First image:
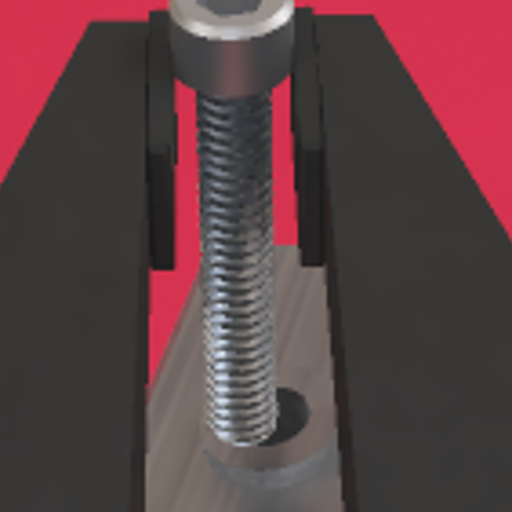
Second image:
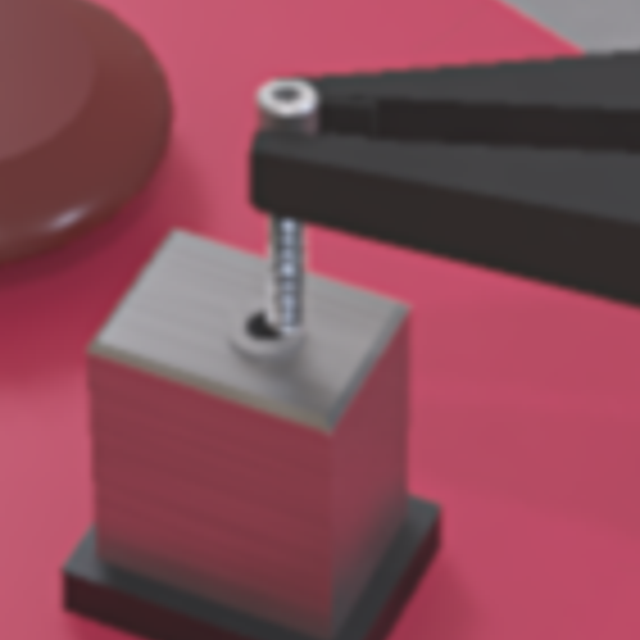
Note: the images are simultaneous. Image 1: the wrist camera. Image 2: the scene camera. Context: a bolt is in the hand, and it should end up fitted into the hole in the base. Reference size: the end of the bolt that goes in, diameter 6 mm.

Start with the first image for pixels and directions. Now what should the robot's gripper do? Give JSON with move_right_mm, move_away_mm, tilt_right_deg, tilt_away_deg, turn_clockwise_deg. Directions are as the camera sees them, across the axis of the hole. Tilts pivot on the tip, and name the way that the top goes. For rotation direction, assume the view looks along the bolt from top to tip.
{"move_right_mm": 2.5, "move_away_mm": 3.3, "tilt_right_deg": -9, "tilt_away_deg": 0, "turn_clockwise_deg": 0}
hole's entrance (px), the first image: (270, 416)
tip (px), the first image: (241, 422)
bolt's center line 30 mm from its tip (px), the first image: (234, 124)
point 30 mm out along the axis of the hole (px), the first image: (206, 133)
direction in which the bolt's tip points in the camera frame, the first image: [0.03, 0.88, 0.48]
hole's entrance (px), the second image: (265, 326)
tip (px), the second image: (286, 322)
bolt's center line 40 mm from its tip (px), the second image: (286, 102)
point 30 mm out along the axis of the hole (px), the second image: (263, 181)
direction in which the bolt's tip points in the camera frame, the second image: [0.02, 0.91, 0.42]
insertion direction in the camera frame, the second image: [0.03, 0.83, 0.56]
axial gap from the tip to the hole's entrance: 3.2 mm
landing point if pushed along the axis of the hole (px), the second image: (286, 337)
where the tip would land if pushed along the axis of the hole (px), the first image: (248, 450)

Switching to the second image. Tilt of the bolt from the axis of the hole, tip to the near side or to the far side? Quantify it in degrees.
near side, 9°

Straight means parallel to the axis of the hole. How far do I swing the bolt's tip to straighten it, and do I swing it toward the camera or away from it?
9°, away from the camera
